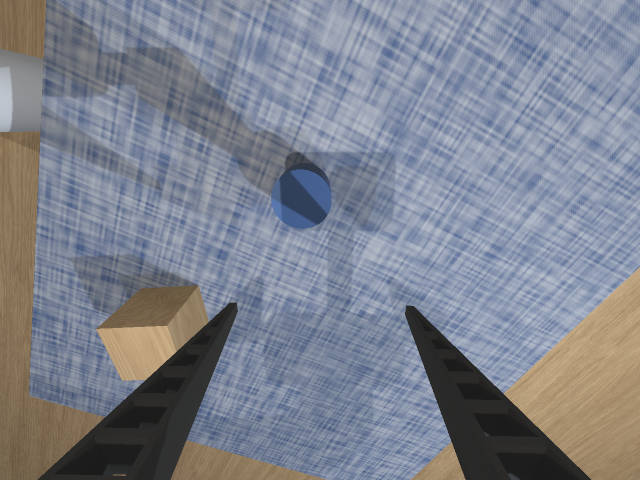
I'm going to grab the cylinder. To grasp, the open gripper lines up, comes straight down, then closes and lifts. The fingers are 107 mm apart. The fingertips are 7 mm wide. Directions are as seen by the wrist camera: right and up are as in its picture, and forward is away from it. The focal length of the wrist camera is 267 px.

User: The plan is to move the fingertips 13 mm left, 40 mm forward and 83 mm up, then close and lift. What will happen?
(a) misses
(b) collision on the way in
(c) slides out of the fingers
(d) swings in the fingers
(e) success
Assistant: e
